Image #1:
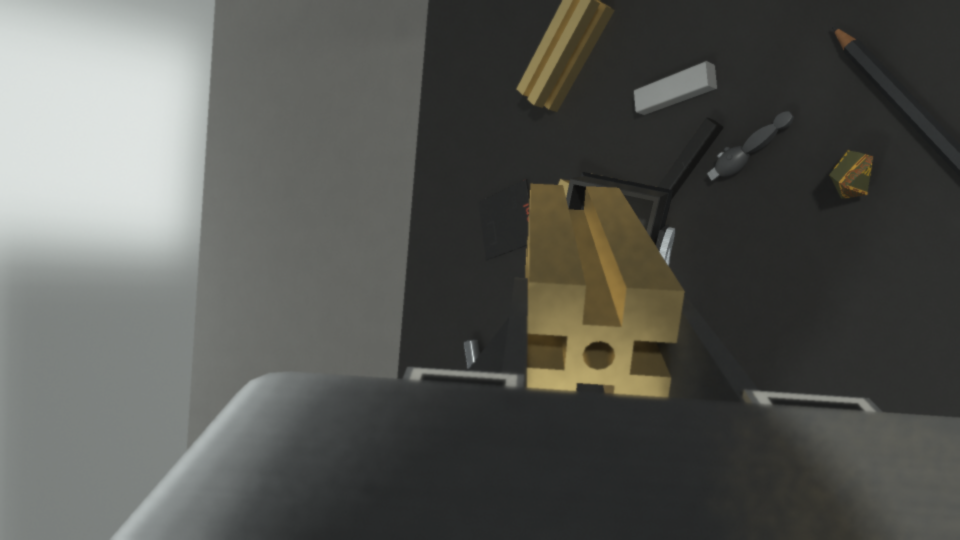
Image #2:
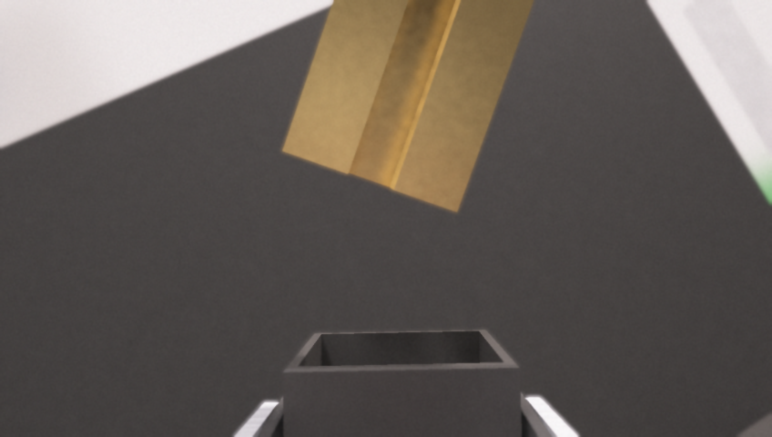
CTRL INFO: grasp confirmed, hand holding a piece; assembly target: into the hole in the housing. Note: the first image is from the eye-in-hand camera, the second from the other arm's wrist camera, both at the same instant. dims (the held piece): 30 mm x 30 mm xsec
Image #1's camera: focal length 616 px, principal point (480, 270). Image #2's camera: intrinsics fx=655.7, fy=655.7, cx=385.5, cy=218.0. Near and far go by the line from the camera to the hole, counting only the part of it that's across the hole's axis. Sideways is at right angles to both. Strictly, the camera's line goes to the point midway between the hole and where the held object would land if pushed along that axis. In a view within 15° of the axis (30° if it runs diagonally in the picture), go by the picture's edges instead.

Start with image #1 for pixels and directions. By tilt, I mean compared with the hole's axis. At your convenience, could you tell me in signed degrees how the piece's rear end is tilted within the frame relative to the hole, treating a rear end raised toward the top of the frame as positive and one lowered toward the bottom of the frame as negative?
-16°

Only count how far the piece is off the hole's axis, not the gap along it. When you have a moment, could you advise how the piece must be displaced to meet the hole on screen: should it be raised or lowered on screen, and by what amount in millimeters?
Lowered, 6.4 mm

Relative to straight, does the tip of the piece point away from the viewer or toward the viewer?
away

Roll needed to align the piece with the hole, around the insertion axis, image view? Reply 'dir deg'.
cw 6

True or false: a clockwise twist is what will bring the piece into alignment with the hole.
True

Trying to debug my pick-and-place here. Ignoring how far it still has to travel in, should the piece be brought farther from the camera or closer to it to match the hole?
Closer
